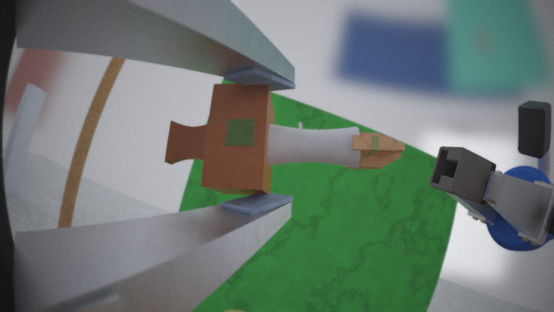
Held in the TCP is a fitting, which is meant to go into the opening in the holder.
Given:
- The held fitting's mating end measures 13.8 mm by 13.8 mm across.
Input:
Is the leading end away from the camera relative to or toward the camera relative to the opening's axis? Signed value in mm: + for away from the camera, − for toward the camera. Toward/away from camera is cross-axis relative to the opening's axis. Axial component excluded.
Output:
-3.5
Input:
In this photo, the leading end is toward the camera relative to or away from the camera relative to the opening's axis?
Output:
toward
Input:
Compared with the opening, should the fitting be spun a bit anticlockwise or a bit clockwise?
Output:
clockwise
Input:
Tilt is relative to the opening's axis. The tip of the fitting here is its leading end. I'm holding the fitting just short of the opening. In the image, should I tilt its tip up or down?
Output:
Down
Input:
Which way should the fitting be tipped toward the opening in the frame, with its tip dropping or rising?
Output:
dropping
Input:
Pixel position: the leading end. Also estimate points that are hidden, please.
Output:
(401, 148)
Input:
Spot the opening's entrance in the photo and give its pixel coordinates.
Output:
(445, 167)
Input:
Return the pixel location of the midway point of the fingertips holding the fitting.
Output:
(279, 142)
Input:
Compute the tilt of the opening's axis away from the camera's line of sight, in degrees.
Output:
54 degrees
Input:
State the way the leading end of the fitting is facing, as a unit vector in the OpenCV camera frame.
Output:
[1.00, 0.03, -0.07]
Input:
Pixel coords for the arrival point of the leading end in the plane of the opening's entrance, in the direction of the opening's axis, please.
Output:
(449, 168)
